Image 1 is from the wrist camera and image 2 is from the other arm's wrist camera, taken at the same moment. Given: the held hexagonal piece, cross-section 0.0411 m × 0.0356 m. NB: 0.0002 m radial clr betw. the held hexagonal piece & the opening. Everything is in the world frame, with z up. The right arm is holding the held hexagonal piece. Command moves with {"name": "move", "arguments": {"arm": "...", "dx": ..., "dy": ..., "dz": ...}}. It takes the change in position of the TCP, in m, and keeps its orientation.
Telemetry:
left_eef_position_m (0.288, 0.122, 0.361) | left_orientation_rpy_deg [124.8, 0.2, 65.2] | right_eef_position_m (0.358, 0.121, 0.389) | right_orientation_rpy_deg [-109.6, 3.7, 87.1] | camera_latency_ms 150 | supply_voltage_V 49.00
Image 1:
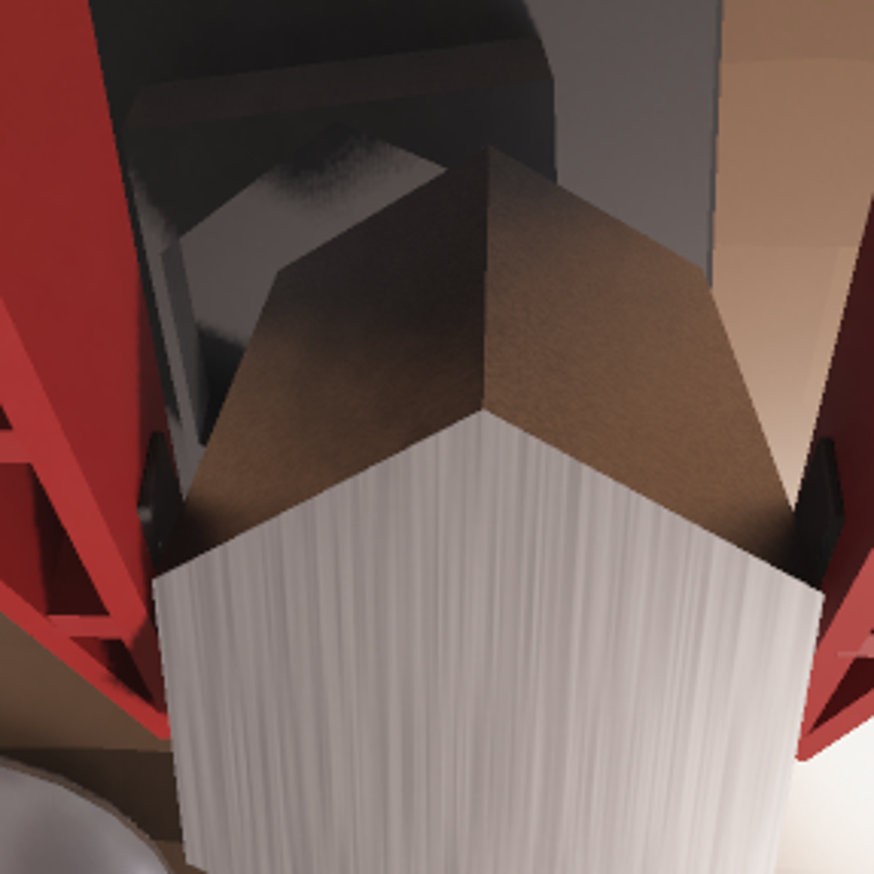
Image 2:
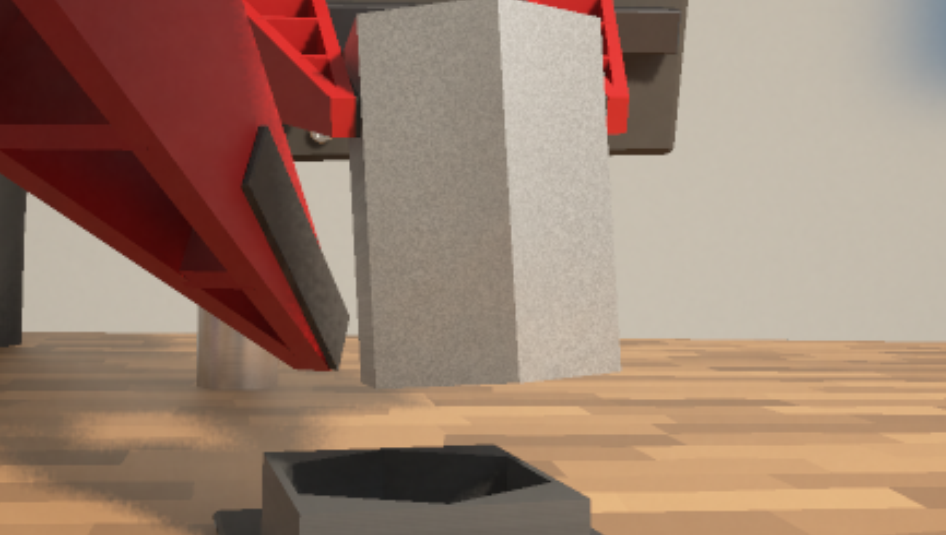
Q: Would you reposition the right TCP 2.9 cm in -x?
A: {"name": "move", "arguments": {"arm": "right", "dx": -0.029, "dy": 0.000, "dz": 0.000}}
